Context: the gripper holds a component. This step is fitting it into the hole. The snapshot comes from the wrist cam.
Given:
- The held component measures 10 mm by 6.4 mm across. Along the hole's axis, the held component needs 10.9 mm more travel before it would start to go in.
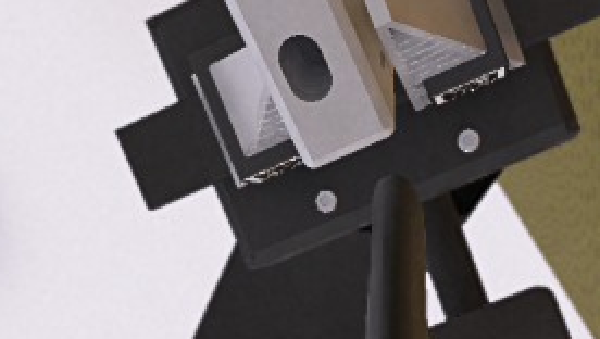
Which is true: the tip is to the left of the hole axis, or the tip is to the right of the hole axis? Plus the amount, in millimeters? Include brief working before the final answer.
Tip at (398, 204), hole at (305, 69)
Gap along the axis ≈ 10.9 mm
Pushed straight in, it lands at (397, 180)
Its miss has a component of 100.1 px to the right
Scale that way ≈ 6.25 px/mm
Offset = 100.1 / 6.25 = 16.0 mm
=> right, 16.0 mm

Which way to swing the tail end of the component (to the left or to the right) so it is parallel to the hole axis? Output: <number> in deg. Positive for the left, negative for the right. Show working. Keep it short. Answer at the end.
Tip at (398, 204)
30 mm back along its center line: (397, 291)
If it were straight, that would be at (401, 285)
The difference has a component of 2.6 px to the left
At about 7.39 px/mm, that's 2.6 / 7.39 = 0.4 mm
Its tail end leans asin(0.4 / 30) = 1° that way, so its tip points to the right
=> -1

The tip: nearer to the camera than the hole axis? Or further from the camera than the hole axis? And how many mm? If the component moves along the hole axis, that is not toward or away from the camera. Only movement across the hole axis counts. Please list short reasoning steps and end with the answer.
Tip at (398, 204), hole at (305, 69)
Gap along the axis ≈ 10.9 mm
Pushed straight in, it lands at (397, 180)
Its miss has a component of 103.4 px further from the camera
Scale that way ≈ 6.25 px/mm
Offset = 103.4 / 6.25 = 16.5 mm
=> further, 16.5 mm

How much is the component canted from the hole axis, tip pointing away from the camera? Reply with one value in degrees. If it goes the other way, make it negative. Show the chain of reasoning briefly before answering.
If it were straight, the component would be seen about 21° from end-on
It's seen about 22° from end-on
Its tail end leans 22 - 21 = 1° further from the camera, so its tip points nearer to the camera
=> -1
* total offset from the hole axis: 23.0 mm
